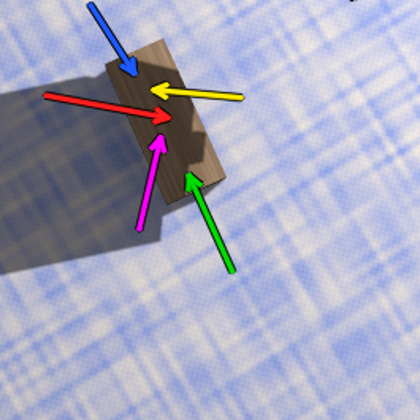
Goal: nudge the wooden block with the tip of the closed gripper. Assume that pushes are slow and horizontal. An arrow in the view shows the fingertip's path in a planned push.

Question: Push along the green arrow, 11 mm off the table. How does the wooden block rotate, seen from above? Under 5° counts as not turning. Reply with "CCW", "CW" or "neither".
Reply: neither
